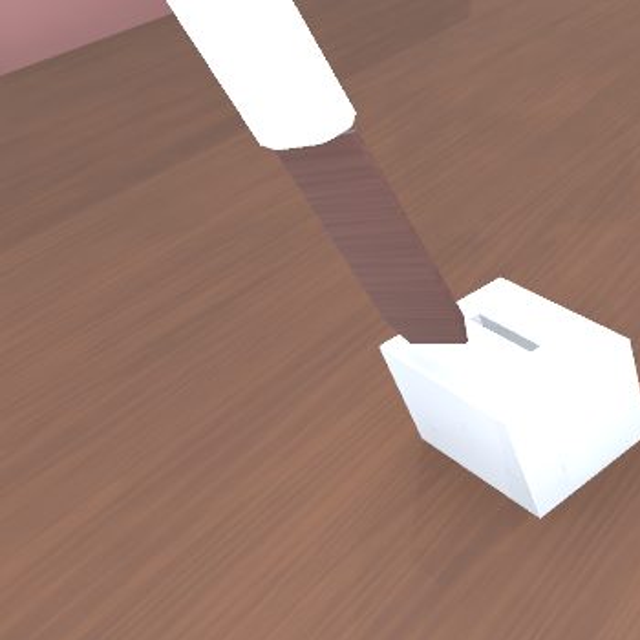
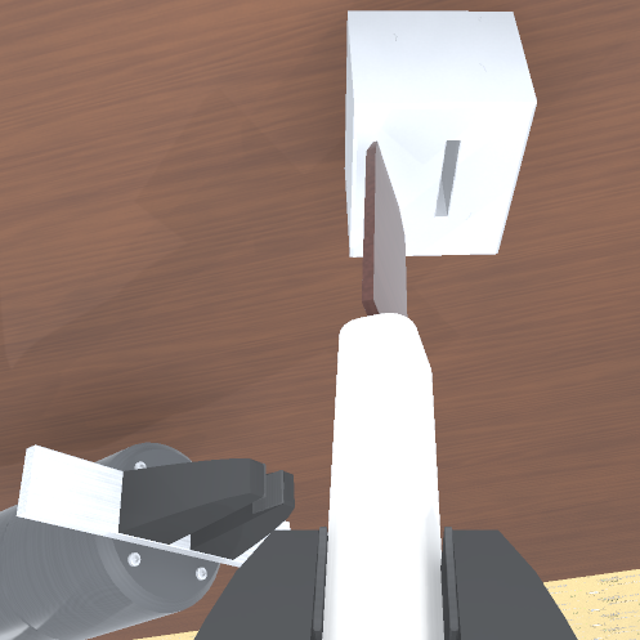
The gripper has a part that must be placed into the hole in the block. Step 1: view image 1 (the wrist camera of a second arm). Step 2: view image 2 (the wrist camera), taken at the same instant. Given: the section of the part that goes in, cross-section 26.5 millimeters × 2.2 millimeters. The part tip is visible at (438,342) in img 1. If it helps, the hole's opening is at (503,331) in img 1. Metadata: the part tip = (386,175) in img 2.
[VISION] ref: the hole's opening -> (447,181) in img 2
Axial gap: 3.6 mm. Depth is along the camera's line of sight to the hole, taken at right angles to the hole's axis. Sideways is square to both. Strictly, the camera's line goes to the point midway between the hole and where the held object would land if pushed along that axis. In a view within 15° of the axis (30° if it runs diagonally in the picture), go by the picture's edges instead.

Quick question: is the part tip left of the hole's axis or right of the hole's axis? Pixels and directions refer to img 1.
Left
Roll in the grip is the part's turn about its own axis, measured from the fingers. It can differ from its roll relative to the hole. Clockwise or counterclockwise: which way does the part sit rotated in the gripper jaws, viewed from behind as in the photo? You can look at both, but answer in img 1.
Counterclockwise
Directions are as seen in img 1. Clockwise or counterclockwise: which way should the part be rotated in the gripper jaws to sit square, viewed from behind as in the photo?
Clockwise
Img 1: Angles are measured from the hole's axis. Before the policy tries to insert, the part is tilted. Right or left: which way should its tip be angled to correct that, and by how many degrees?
Left, 9 degrees
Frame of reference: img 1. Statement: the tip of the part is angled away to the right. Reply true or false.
true
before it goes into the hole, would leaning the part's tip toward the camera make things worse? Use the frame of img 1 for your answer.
yes
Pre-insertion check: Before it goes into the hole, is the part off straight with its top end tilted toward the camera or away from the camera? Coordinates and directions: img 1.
Its top end is tilted 7° away from the camera.
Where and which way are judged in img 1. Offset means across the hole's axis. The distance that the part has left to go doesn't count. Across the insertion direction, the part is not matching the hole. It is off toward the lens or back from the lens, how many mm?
Toward the lens, 2 mm.
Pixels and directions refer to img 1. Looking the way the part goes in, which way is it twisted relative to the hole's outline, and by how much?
Counterclockwise, 18°
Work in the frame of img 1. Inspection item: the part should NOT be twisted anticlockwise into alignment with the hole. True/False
True
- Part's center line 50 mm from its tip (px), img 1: (330,165)
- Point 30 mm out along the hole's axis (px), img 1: (471,234)
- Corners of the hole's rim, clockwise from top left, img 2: (446,141), (460,141), (447,217), (435,217)
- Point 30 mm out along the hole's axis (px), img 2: (462,275)
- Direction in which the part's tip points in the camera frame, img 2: [0.00, -0.69, 0.73]
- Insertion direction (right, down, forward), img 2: [-0.07, -0.81, 0.59]
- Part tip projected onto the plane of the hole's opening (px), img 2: (385,165)
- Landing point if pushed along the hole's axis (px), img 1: (442,353)
